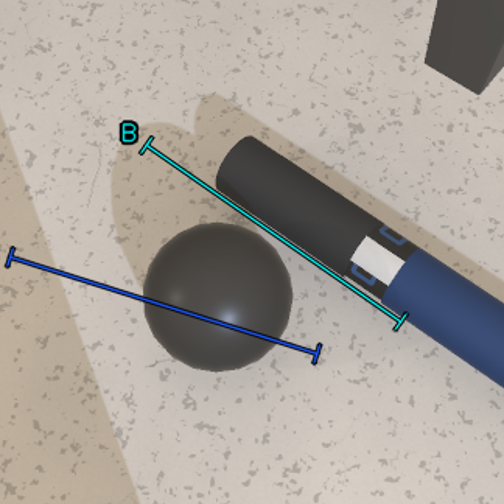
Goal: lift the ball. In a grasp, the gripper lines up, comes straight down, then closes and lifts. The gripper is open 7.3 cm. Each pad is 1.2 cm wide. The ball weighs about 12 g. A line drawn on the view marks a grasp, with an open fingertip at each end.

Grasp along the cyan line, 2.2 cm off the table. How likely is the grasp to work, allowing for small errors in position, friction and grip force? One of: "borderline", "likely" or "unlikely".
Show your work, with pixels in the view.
Open fingertips: [146, 145] and [400, 321]
Way in: clear.
The fingers overlap it by 0.6 cm from their tips.
They meet a corner or a slope.
That's too steep for friction to hold.
Answer: unlikely
